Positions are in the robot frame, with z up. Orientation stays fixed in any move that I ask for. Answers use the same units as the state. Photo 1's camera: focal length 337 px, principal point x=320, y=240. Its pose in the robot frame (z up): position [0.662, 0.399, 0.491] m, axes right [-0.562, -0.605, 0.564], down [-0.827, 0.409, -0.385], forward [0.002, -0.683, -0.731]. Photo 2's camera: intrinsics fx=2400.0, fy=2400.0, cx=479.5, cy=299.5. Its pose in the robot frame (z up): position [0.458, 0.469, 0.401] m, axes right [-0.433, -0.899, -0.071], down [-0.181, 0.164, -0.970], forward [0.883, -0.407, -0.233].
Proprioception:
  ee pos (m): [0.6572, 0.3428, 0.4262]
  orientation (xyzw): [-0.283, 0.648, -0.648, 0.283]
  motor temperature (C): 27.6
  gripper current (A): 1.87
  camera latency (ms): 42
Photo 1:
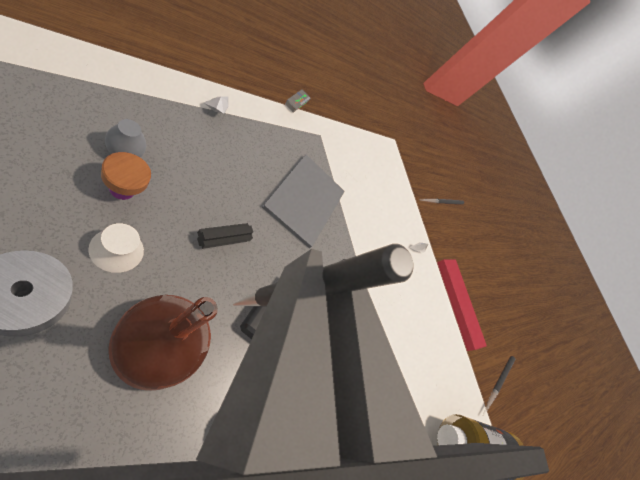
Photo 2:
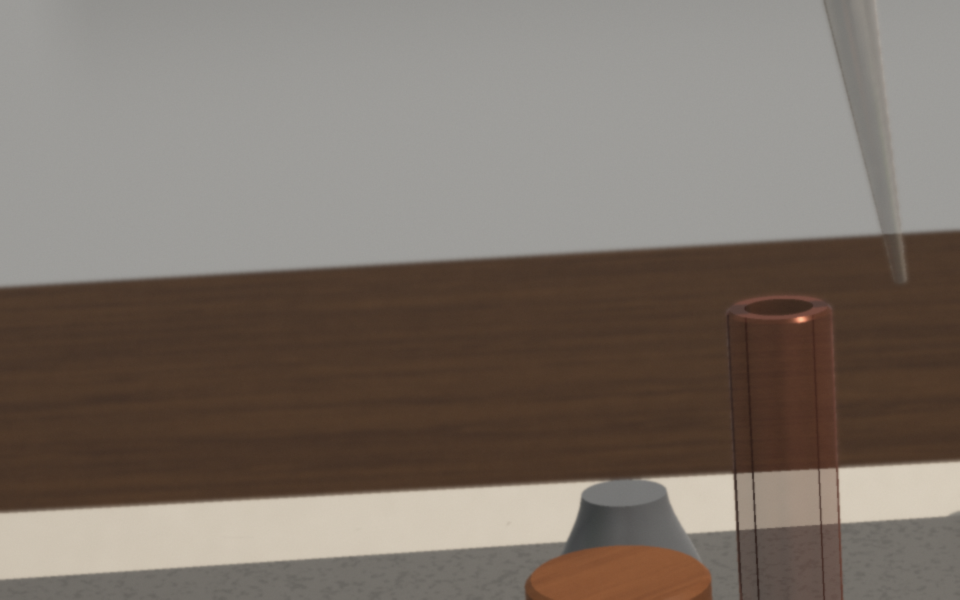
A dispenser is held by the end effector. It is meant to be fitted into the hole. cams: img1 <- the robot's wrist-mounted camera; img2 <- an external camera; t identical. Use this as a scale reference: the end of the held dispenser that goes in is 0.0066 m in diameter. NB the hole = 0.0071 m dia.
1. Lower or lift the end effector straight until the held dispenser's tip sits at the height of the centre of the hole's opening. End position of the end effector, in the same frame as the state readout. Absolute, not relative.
[0.6572, 0.3428, 0.4243]
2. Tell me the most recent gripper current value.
1.87 A
